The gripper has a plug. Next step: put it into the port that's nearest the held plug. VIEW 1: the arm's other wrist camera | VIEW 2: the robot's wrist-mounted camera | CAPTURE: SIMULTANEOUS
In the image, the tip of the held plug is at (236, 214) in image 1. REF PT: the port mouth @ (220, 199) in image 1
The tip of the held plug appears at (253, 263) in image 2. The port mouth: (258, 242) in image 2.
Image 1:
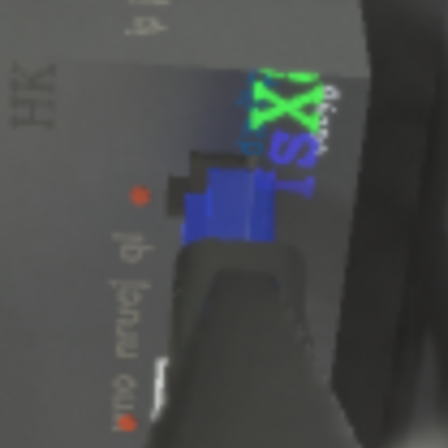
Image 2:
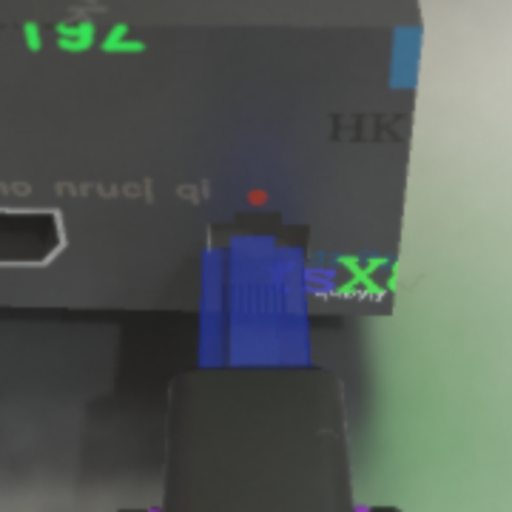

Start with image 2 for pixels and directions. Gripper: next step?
Tilt the plug's back end 2° to the left, pivoting on its tip. Move the plug 0.6 mm to the right and 1.9 mm toward the viewer. Then guide it straight in.
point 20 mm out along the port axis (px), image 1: (216, 335)
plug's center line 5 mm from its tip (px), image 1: (236, 244)
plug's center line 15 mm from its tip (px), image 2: (255, 396)
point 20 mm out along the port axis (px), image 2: (255, 423)
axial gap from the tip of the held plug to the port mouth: 1.5 mm
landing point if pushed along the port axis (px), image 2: (253, 251)
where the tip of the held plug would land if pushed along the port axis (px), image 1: (236, 205)
